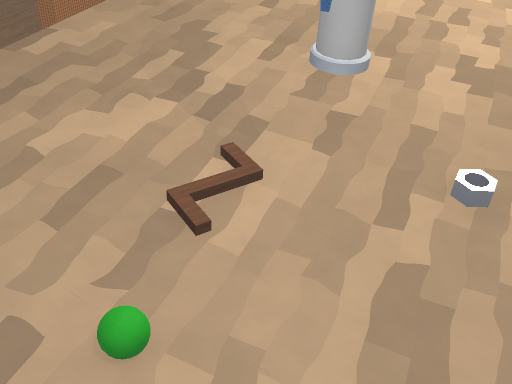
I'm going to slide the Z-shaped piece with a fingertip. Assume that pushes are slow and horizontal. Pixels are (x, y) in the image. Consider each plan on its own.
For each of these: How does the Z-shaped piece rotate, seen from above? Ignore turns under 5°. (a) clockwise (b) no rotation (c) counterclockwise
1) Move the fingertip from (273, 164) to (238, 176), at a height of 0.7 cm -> b
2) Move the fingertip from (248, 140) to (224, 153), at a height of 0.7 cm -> c
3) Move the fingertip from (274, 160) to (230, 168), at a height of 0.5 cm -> c
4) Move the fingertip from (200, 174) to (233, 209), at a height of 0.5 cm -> c
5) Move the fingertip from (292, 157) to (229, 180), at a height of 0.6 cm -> b
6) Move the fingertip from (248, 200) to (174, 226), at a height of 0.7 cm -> a
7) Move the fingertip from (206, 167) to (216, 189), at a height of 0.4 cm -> b
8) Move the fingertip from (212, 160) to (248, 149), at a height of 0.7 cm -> a
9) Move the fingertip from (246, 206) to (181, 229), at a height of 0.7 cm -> a
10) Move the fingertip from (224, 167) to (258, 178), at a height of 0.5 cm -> a
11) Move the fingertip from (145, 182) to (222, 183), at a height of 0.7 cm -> c
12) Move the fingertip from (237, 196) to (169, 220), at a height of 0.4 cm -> a
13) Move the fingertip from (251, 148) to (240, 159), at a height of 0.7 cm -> b
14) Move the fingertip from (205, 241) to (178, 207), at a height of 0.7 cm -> a
